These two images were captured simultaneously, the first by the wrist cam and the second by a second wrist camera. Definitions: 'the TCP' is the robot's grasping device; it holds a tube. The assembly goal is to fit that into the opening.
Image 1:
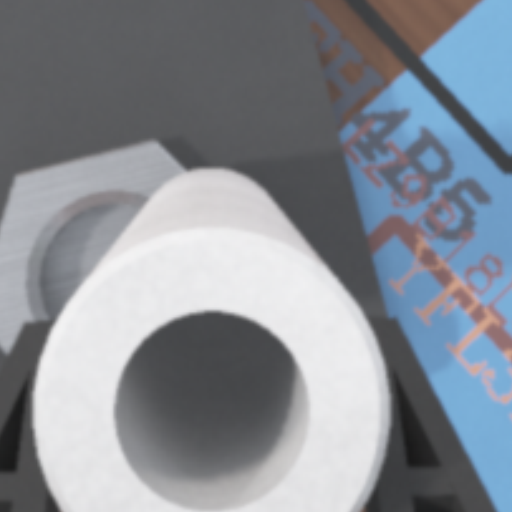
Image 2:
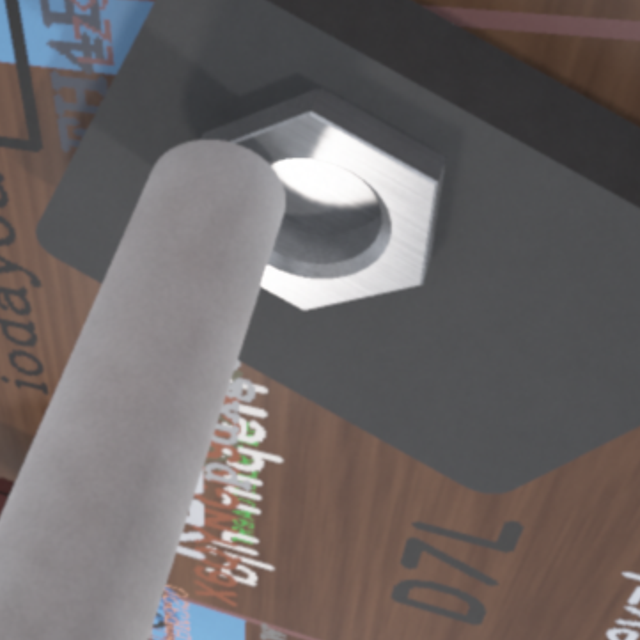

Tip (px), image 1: x=210, y=244
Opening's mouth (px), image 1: x=114, y=279
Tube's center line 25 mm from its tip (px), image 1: x=210, y=258
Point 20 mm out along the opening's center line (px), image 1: x=108, y=283
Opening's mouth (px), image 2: x=306, y=221
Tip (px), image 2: x=215, y=196
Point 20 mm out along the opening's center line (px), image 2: x=274, y=303
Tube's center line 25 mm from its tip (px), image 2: x=178, y=295
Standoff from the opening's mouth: 3.8 mm
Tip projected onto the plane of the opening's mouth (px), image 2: x=222, y=182
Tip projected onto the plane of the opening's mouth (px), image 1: x=210, y=244

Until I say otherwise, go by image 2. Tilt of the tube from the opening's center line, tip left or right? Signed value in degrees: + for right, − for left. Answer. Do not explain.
-3

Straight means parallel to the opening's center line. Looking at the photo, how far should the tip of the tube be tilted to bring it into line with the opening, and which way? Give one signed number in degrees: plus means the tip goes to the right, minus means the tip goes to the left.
3°

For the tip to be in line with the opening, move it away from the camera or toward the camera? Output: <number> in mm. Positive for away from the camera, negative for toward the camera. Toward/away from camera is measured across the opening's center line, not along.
+2.0

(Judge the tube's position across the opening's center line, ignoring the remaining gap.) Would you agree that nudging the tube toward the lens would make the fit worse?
Yes

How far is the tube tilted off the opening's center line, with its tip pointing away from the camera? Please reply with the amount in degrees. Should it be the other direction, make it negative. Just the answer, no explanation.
+3

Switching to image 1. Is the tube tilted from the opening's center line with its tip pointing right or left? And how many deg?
Right, 1 degree

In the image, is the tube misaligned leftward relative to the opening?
No

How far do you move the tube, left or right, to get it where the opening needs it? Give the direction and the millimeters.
15.3 mm left
